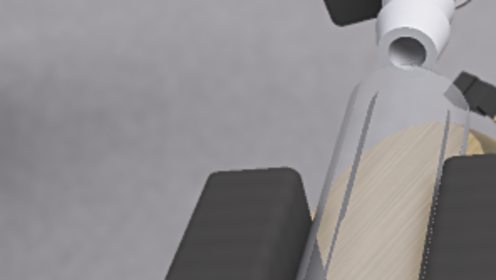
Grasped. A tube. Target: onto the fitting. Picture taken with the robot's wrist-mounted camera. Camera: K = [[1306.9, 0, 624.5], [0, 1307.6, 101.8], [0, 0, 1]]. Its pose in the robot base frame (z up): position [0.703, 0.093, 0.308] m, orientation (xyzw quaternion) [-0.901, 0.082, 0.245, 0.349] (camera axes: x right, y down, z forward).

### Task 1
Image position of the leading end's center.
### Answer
(409, 115)

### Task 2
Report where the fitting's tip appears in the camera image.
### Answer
(407, 53)

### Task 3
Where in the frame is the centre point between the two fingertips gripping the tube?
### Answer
(385, 228)

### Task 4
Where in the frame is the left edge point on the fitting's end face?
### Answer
(377, 46)

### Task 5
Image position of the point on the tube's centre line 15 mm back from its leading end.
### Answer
(391, 195)

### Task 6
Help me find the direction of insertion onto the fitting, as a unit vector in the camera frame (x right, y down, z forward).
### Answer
[-0.02, -0.54, 0.84]

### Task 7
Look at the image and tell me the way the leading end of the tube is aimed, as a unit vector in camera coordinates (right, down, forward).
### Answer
[-0.02, -0.54, 0.84]

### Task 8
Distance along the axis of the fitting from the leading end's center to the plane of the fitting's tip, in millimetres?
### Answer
6.1 mm

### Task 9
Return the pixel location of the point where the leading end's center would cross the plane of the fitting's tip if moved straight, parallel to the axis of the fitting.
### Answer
(415, 87)

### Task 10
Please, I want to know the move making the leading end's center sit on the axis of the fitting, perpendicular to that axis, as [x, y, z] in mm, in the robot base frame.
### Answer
[1.7, 1.2, 4.2]

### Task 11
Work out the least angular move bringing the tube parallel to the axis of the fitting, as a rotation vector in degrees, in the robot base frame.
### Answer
[0, 0, 0]

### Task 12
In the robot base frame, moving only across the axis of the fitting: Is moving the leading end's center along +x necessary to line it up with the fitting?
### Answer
yes

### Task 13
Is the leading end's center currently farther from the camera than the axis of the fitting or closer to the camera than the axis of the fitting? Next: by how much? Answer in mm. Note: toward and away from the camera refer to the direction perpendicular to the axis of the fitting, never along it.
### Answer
4.3 mm farther

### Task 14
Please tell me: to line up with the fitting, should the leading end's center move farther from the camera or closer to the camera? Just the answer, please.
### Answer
closer

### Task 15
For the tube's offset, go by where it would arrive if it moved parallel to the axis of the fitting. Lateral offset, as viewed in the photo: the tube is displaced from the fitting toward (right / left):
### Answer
Right

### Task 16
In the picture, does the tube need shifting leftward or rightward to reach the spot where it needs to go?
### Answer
It needs shifting leftward.

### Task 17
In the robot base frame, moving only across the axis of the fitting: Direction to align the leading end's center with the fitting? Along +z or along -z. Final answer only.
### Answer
+z

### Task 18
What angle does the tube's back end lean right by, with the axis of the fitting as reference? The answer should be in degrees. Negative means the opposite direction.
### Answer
0

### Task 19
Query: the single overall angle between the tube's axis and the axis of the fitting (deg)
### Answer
0
